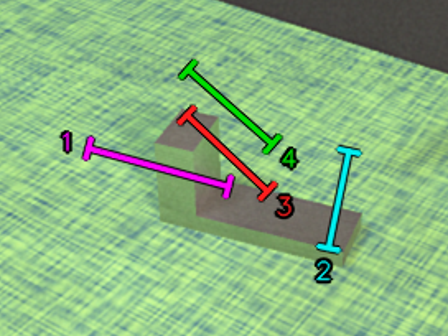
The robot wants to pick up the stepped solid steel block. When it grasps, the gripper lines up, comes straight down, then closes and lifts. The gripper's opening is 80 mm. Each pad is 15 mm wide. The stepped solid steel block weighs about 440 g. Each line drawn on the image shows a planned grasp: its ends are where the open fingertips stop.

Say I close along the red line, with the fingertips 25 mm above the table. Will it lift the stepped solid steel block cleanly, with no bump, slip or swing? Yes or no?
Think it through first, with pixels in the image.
Open fingertips: (186, 115) and (267, 191)
Way in: clear.
The fingers overlap it by 24 mm from their tips.
They meet a corner or a slope.
That's too steep for friction to hold.
Answer: No
